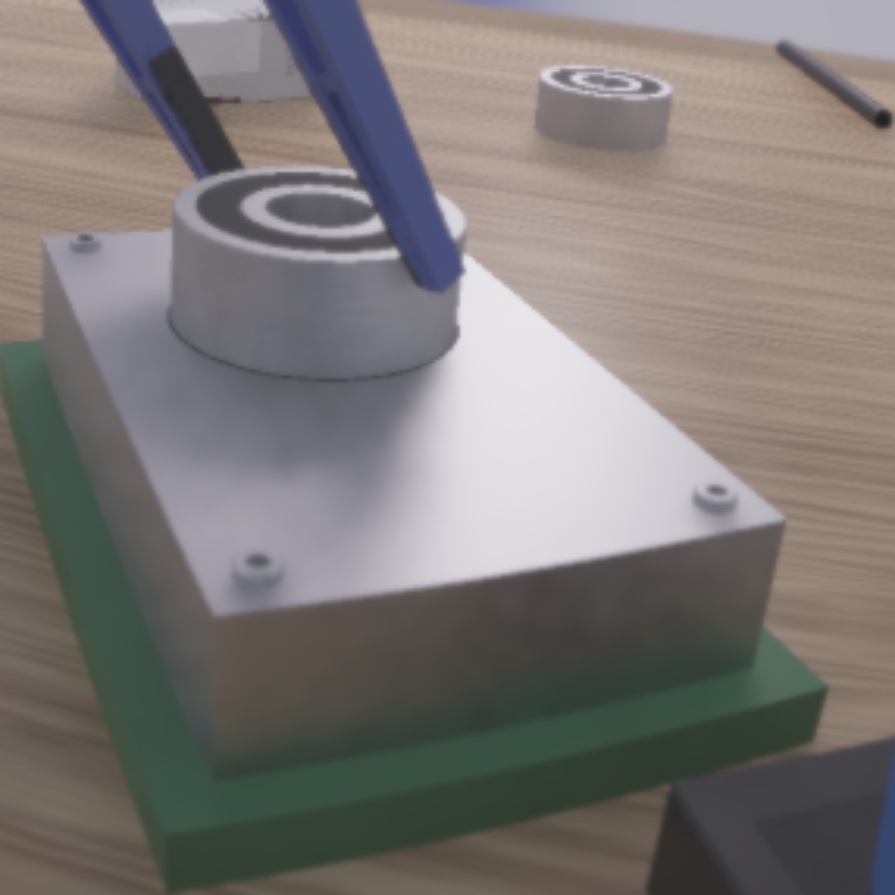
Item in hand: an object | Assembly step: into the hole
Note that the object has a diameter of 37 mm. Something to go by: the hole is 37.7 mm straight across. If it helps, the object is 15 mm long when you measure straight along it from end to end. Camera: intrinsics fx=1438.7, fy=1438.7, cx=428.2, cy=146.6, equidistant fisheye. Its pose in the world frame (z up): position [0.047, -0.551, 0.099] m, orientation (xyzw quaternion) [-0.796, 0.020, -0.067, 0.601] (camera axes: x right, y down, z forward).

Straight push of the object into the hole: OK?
Yes. It's lined up and straight, so guide it straight in.
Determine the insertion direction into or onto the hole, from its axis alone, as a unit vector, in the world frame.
[0.00, 0.00, -1.00]
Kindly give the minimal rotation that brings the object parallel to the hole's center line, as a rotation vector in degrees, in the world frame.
[0, 0, 0]
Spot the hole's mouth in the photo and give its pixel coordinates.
(313, 318)
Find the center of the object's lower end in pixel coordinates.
(313, 317)
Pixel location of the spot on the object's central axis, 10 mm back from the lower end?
(318, 244)
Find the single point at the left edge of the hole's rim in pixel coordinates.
(168, 308)
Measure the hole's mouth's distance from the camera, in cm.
18.5 cm
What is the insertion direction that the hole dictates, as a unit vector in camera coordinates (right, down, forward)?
[-0.08, 0.96, 0.27]
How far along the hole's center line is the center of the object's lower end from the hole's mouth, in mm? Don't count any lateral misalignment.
0.2 mm
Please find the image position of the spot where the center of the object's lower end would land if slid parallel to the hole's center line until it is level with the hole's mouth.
(313, 318)
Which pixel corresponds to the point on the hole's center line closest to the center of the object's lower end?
(313, 317)
